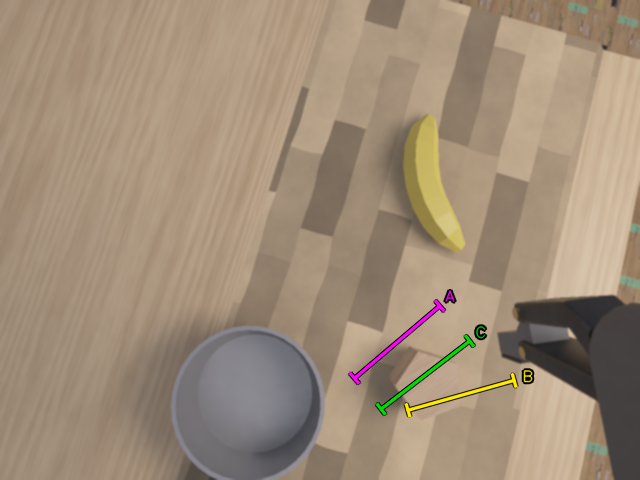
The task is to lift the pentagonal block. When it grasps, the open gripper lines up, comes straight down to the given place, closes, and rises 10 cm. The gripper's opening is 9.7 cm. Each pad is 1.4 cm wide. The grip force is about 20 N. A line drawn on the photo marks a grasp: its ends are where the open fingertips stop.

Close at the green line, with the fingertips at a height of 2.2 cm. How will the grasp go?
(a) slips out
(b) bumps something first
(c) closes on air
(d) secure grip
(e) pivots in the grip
d
